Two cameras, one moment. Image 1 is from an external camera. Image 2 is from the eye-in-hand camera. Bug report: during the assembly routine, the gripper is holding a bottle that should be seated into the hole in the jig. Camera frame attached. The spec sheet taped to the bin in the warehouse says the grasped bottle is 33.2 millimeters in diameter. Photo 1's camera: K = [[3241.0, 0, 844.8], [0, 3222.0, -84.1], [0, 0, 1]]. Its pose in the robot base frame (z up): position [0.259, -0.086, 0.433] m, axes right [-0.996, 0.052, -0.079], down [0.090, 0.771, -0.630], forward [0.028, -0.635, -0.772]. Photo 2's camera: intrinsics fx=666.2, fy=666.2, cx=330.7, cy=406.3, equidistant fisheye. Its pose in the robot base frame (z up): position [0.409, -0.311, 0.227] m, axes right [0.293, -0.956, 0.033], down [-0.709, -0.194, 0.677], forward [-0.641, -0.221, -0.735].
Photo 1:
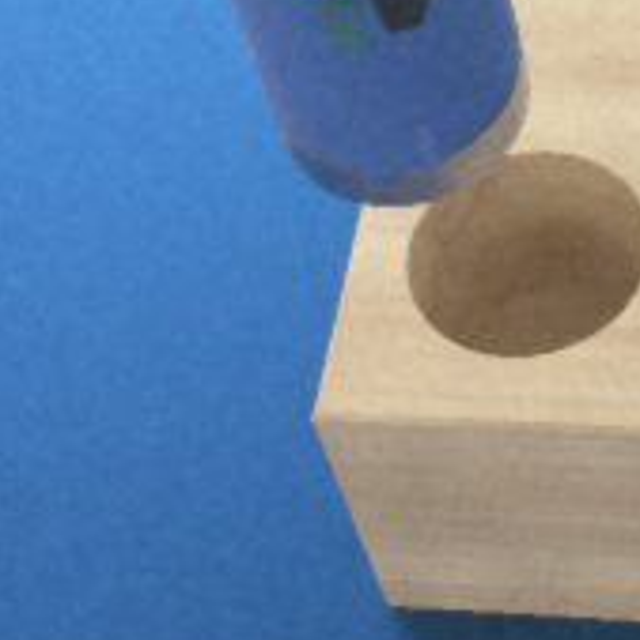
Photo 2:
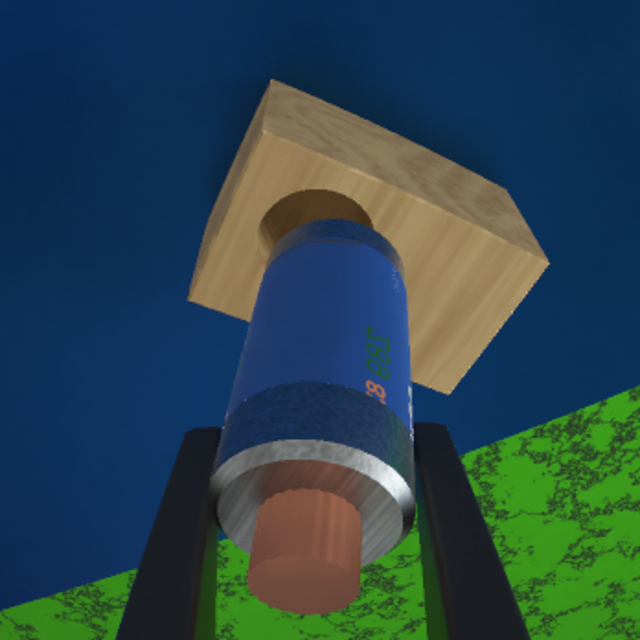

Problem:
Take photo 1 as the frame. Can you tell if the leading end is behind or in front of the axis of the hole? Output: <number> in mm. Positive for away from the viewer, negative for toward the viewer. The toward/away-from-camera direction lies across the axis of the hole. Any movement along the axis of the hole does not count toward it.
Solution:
3.8
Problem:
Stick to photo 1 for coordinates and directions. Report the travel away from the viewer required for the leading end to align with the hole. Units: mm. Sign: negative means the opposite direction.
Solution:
-3.8
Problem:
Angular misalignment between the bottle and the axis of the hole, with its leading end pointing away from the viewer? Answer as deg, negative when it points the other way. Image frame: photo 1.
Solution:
5
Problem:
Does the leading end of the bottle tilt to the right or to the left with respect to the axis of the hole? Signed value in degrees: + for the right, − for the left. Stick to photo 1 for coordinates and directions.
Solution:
0
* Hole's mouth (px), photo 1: (528, 252)
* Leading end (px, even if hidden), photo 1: (406, 105)
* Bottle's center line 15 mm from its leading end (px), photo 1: (388, 45)
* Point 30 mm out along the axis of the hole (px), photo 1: (493, 128)
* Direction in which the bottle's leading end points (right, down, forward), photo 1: [0.05, 0.56, 0.83]
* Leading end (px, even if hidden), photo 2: (335, 277)
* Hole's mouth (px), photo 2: (316, 243)
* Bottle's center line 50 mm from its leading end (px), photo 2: (319, 424)
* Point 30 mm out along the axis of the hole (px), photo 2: (317, 299)
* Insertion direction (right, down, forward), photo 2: [-0.03, -0.68, 0.73]
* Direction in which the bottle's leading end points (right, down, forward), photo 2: [0.06, -0.68, 0.73]
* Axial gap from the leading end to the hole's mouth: 35.4 mm
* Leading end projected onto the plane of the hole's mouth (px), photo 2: (330, 212)
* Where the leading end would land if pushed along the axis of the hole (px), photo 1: (452, 252)
